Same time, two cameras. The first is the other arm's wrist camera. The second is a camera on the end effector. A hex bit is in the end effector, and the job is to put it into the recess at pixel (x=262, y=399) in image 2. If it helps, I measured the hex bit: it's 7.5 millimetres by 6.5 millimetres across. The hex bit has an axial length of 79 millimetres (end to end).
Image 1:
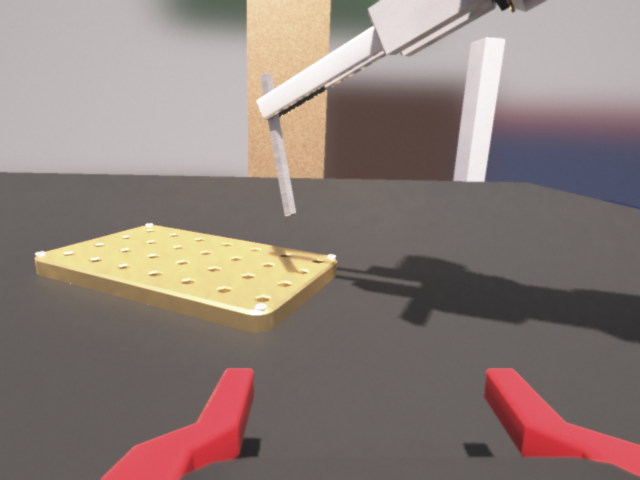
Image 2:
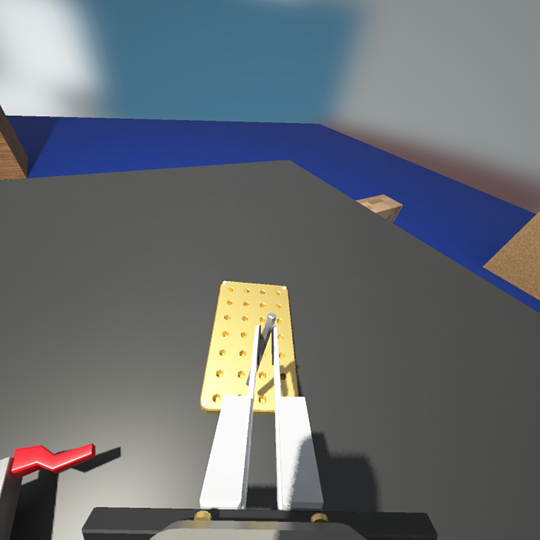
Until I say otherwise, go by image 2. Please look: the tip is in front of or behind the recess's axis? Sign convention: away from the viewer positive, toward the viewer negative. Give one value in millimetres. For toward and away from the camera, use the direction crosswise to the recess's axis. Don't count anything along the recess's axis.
-4.3
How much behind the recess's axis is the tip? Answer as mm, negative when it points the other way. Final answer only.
-4.3
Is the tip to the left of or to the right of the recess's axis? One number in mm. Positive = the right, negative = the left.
-16.6
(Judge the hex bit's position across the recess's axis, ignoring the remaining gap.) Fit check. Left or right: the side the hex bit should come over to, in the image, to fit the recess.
Right
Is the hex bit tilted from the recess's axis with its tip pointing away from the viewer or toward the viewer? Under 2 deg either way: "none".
Toward
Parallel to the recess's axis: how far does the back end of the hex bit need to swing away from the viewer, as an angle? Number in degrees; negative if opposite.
-18
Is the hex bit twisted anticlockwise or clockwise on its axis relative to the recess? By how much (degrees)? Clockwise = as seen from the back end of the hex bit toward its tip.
Unclear from this view: probably between 13 deg clockwise and 15 deg anticlockwise. I'd look again from closer, or from another side.
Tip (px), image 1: (290, 215)
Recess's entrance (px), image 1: (302, 271)
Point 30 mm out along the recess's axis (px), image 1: (303, 225)
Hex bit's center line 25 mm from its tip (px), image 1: (282, 171)
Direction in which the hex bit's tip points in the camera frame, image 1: [0.17, 0.98, 0.03]
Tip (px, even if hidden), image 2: (249, 383)
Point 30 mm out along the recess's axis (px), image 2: (266, 388)
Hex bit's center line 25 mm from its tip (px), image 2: (255, 364)
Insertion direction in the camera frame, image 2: [-0.14, 0.73, 0.67]
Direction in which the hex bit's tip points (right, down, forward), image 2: [-0.27, 0.87, 0.41]
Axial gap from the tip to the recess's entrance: 39.4 mm
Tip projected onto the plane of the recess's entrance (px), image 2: (245, 398)
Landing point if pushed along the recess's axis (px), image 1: (289, 280)
